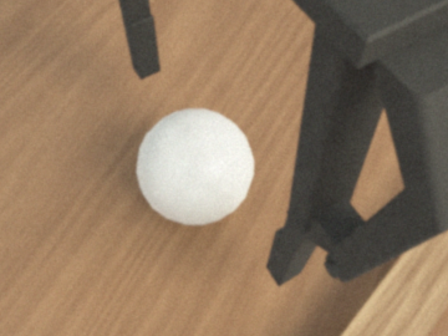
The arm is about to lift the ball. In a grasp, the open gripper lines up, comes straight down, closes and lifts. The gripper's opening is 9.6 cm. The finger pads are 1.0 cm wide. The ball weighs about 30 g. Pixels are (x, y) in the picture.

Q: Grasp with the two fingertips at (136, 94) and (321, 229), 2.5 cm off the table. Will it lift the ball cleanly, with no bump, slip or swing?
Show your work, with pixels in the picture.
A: Way in: clear.
The fingers overlap it by 2.1 cm from their tips.
Width at the pads: 4.4 cm
Once gripped, the pads press on it about 20° from head-on.
Weight: about 30 g
Center of mass: (195, 166), 0.9 cm horizontally from the middle of where it's gripped
The pads can hold that.
Answer: Yes
